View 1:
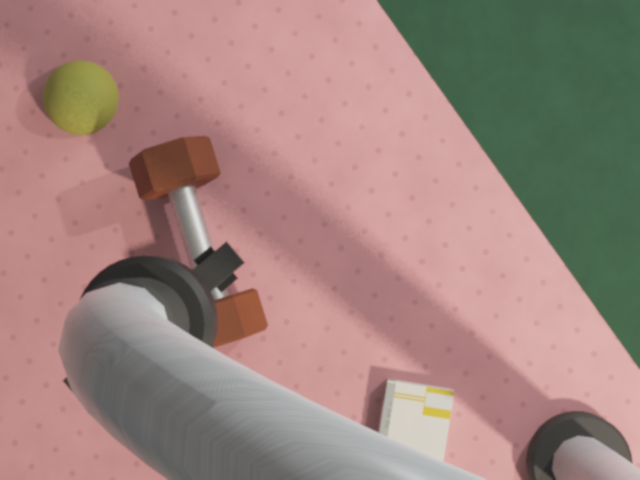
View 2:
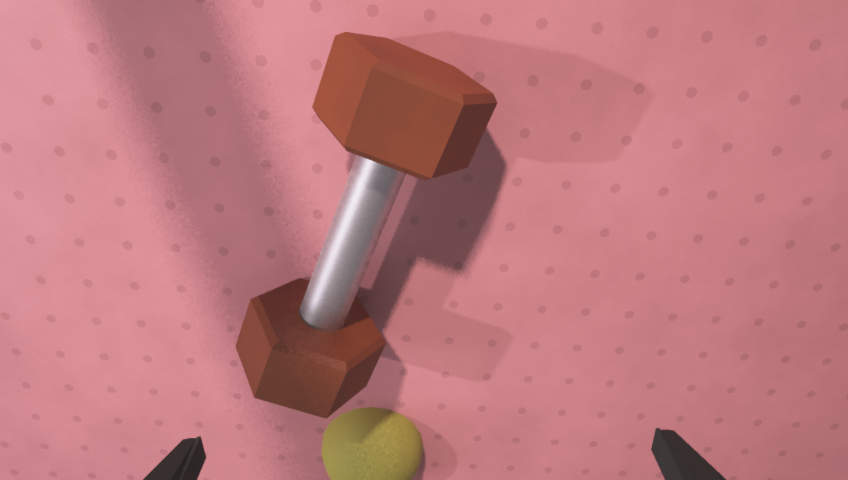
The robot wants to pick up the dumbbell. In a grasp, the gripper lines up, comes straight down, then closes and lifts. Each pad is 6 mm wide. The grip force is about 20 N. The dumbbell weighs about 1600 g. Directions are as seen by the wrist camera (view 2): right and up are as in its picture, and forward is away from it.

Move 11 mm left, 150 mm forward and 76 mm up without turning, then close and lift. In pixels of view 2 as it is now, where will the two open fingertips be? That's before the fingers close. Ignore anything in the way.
(306, 158) and (495, 155)

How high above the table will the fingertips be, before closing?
34 mm

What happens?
It slips out of the fingers as they lift.

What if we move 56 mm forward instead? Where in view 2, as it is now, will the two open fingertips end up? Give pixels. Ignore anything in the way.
(278, 376) and (575, 371)

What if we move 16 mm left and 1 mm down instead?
(118, 454) and (567, 446)

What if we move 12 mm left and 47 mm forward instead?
(223, 385) and (538, 379)

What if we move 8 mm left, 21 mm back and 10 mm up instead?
(100, 431) and (656, 420)

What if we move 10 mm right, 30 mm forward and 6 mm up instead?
(293, 377) and (645, 371)
